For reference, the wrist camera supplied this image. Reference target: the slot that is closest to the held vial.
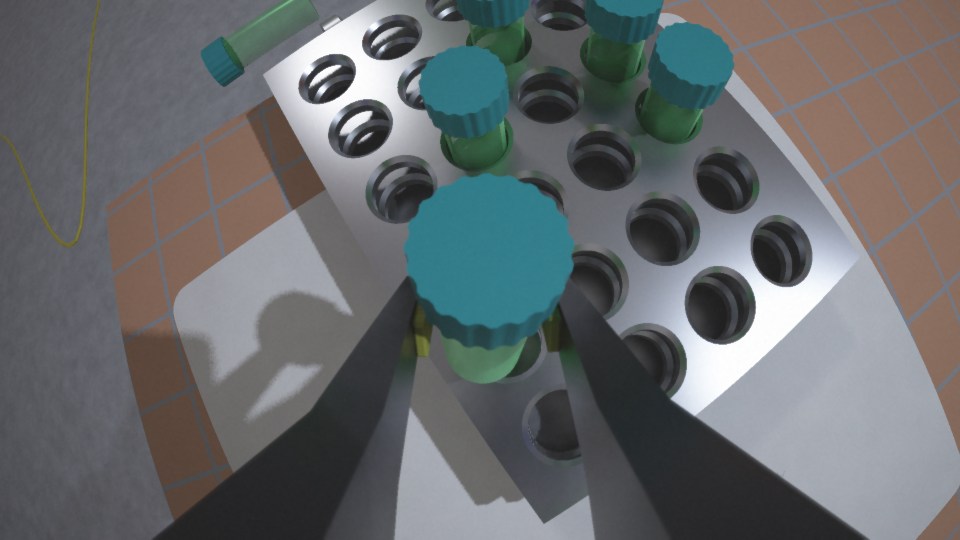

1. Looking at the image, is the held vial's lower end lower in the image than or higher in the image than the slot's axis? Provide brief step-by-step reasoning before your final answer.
Bottom at [482, 347], slot at [505, 341]
Gap along the axis ≈ 16.1 mm
Pushed straight in, it lands at [488, 351]
Its miss has a component of 10.0 px down in the image
Scale that way ≈ 3.4 px/mm
Offset = 10.0 / 3.4 = 2.9 mm
Answer: lower

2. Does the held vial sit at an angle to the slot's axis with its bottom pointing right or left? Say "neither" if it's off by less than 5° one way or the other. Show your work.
Bottom at [482, 347]
50 mm back along its center line: [487, 274]
If it were straight, that would be at [449, 322]
The difference has a component of 37.0 px right
At about 6.23 px/mm, that's 37.0 / 6.23 = 5.9 mm
Its top leans asin(5.9 / 50) = 7° that way, so its bottom points left
Answer: left

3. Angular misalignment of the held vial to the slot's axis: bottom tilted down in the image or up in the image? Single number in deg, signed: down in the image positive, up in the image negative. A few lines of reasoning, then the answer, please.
Bottom at [482, 347]
50 mm back along its center line: [487, 274]
If it were straight, that would be at [449, 322]
The difference has a component of 48.6 px up in the image
At about 6.18 px/mm, that's 48.6 / 6.18 = 7.9 mm
Its top leans asin(7.9 / 50) = 9° that way, so its bottom points down in the image
Answer: 9

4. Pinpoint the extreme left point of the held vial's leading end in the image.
[449, 346]

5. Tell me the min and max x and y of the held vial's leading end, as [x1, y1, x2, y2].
[449, 315, 516, 380]

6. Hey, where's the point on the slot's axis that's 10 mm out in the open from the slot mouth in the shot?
[503, 338]

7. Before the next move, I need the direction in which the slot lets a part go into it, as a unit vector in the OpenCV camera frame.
[0.11, 0.23, 0.97]

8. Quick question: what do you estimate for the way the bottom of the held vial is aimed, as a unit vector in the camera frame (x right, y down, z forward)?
[-0.01, 0.39, 0.92]

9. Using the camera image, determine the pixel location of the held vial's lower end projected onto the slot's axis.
[502, 335]
